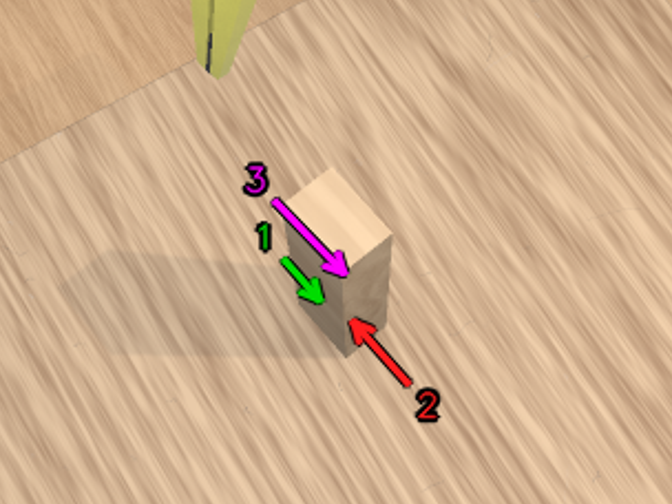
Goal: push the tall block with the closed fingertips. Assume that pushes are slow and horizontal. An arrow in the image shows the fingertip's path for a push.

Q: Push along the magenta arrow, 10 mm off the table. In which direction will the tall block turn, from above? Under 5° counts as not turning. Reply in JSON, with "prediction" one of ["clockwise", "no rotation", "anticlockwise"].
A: {"prediction": "clockwise"}
